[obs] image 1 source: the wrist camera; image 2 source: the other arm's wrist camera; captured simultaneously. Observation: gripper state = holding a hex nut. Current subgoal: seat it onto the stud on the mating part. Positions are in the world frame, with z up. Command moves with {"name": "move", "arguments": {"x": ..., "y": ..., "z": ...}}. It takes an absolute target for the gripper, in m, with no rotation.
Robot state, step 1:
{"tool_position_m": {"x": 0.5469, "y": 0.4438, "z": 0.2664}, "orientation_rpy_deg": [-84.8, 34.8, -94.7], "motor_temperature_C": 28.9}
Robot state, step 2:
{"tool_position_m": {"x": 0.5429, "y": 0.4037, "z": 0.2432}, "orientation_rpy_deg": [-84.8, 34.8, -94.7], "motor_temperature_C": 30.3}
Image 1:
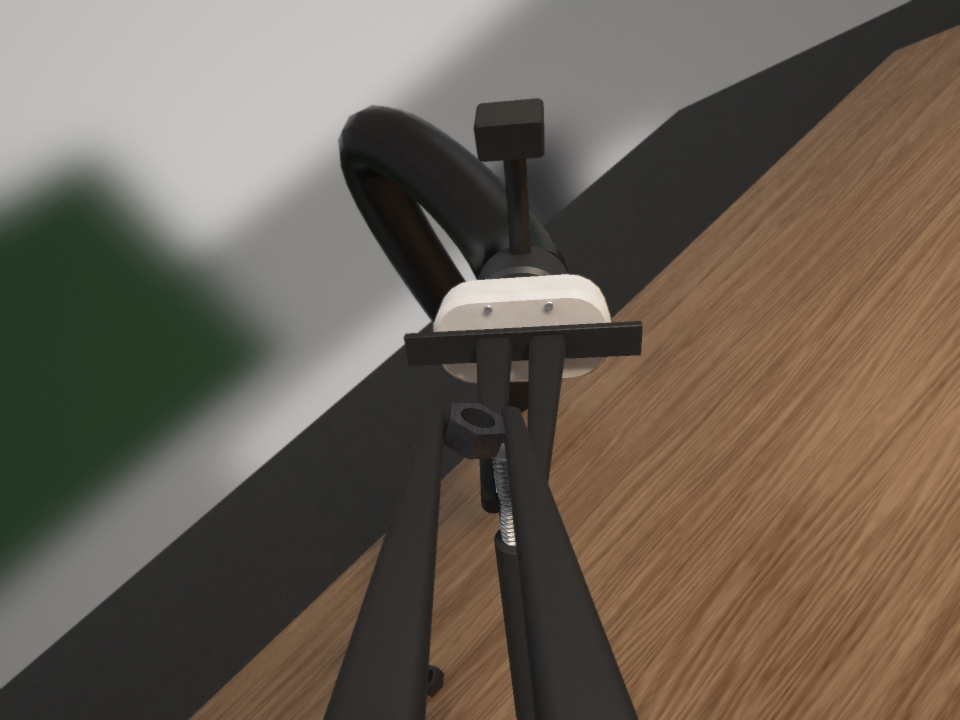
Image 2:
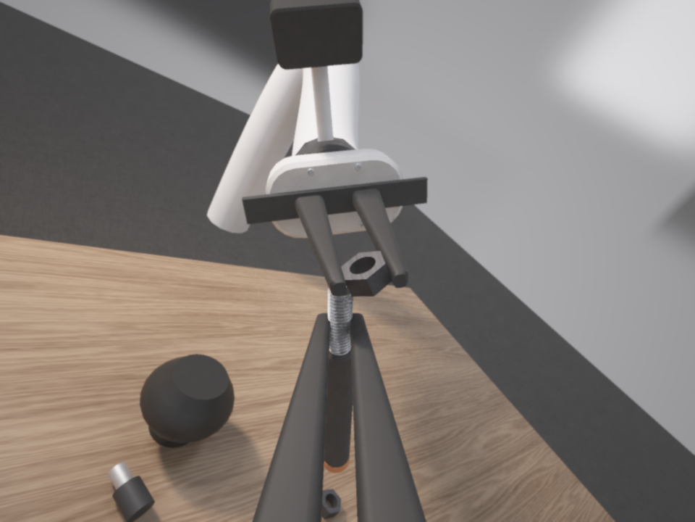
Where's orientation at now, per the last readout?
[-84.8, 34.8, -94.7]

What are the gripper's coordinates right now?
{"x": 0.5429, "y": 0.4037, "z": 0.2432}

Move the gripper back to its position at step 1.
{"name": "move", "arguments": {"x": 0.5469, "y": 0.4438, "z": 0.2664}}
